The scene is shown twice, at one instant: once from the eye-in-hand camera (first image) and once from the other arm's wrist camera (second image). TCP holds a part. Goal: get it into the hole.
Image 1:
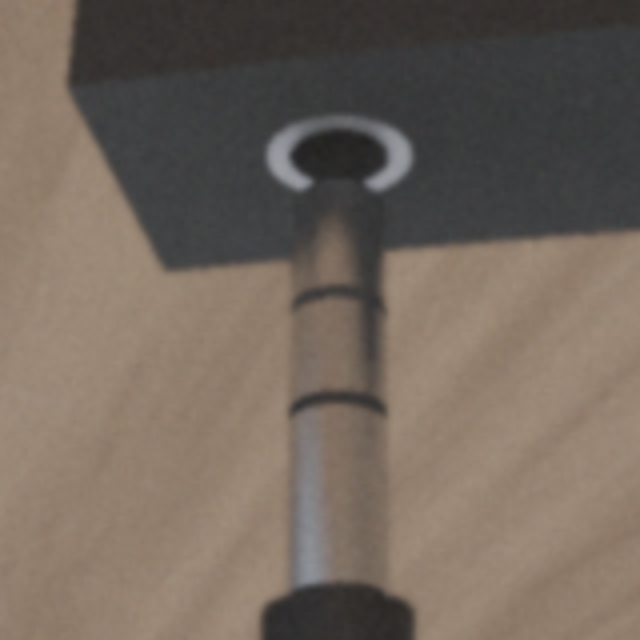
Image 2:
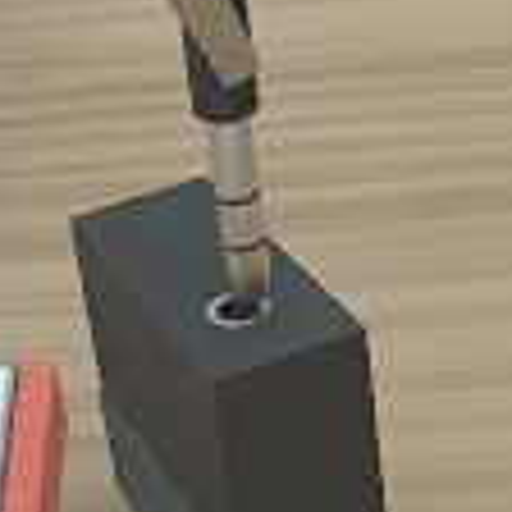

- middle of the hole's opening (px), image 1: (339, 156)
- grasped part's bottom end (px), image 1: (338, 193)
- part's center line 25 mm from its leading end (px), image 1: (338, 536)
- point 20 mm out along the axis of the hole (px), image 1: (339, 424)
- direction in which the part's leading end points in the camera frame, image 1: [0.00, -0.93, 0.36]
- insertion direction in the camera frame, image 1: [0.00, -0.93, 0.36]
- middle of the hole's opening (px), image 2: (238, 308)
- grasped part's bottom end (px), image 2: (251, 296)
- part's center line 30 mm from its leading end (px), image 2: (226, 108)
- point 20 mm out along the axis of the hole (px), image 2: (221, 186)
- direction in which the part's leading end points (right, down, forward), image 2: [0.09, 0.89, 0.45]
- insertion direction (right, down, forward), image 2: [0.09, 0.89, 0.45]
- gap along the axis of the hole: 1.6 mm
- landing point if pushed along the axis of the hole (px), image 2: (253, 305)
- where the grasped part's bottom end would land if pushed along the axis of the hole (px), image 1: (338, 174)
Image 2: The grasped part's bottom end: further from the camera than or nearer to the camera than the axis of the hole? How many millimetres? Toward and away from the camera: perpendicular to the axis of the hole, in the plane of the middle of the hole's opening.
further, 0.3 mm
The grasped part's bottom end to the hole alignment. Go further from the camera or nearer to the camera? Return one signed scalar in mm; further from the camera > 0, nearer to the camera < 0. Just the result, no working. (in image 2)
-0.3
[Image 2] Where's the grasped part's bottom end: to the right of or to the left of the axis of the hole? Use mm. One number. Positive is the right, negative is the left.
2.1
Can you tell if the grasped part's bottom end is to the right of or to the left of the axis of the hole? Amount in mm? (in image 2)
right, 2.1 mm
